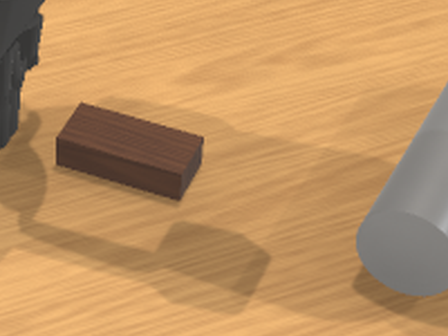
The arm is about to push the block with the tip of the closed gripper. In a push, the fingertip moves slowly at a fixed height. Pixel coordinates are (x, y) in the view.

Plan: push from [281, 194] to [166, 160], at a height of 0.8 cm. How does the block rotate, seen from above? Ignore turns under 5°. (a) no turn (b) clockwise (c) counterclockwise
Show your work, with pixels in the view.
In the view, it goes mostly left.
The center of mass is at [129, 150].
The push's line passes through the center of mass.
Pushing left, through the center of mass, slides it with almost no turn.
Answer: a
